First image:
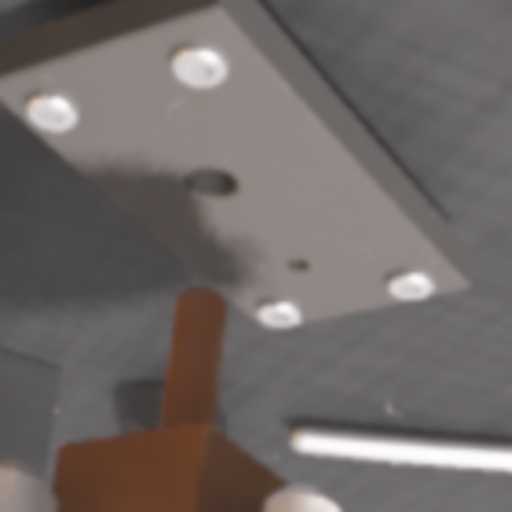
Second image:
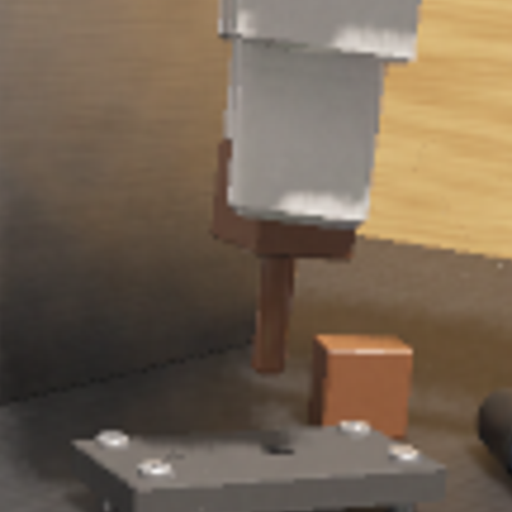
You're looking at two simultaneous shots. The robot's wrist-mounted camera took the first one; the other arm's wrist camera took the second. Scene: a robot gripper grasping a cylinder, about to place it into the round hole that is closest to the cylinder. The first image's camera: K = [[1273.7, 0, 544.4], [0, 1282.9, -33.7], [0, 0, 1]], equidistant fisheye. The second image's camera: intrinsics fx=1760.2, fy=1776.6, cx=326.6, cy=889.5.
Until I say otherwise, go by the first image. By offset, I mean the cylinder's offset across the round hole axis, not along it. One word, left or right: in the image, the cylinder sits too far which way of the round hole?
right
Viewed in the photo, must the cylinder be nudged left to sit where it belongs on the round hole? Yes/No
Yes
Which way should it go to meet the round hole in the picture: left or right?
Left
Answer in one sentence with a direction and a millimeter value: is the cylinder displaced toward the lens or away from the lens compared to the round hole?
It is displaced 2.3 mm away from the lens.
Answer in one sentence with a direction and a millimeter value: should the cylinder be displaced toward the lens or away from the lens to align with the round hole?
It should be displaced 2.3 mm toward the lens.
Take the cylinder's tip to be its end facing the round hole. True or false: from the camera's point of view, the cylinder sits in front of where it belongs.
False
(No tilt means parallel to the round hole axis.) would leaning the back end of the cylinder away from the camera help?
yes
